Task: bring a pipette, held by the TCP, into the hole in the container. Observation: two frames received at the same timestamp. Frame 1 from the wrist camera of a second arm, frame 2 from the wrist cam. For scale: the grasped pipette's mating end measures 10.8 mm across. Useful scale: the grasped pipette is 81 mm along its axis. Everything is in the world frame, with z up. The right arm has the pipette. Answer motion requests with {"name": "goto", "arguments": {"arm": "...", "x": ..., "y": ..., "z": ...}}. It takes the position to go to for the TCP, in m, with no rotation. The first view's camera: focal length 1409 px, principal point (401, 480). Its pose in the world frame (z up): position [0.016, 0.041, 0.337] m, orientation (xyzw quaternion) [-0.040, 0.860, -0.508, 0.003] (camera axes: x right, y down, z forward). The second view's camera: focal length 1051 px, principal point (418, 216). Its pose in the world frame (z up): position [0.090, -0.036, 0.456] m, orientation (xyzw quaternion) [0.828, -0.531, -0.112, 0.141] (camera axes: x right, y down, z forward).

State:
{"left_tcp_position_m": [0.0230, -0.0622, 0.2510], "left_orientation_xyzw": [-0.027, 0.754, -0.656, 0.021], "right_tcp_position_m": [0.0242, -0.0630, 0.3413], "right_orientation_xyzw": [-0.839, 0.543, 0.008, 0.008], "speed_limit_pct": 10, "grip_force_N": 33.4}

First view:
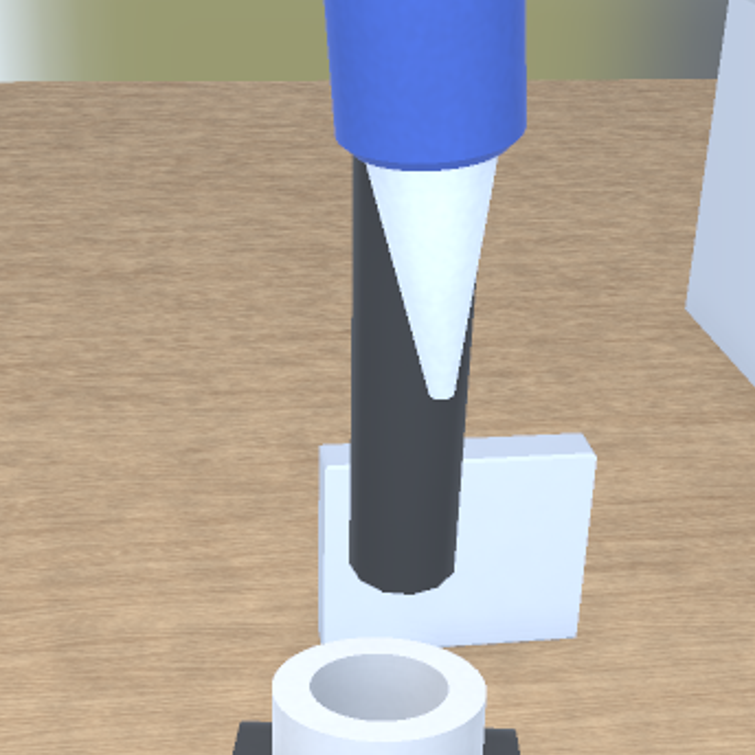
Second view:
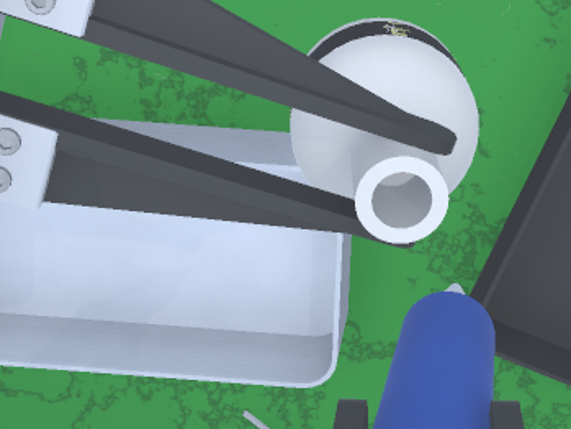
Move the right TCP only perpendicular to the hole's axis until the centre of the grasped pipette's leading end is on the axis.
{"name": "goto", "arguments": {"arm": "right", "x": 0.0281, "y": -0.0532, "z": 0.3427}}
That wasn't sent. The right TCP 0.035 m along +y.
{"name": "goto", "arguments": {"arm": "right", "x": 0.0242, "y": -0.0280, "z": 0.3413}}
